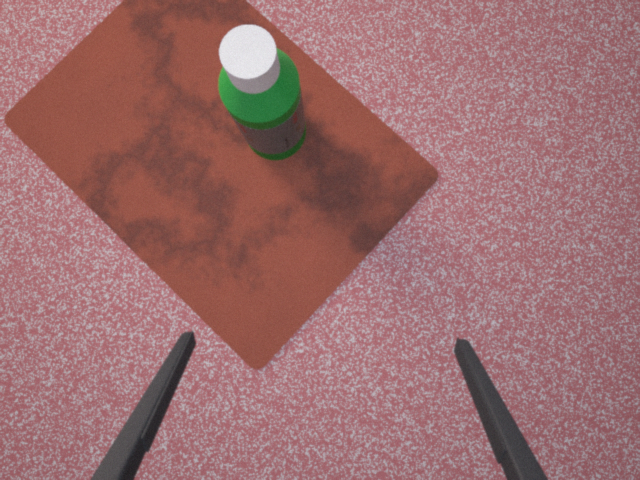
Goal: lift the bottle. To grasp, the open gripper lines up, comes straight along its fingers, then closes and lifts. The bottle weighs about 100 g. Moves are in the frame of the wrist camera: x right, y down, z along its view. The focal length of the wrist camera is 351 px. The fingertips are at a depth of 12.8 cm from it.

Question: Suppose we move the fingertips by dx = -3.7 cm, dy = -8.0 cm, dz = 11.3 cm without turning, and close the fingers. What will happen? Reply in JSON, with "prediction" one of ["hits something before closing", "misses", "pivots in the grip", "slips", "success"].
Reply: {"prediction": "misses"}
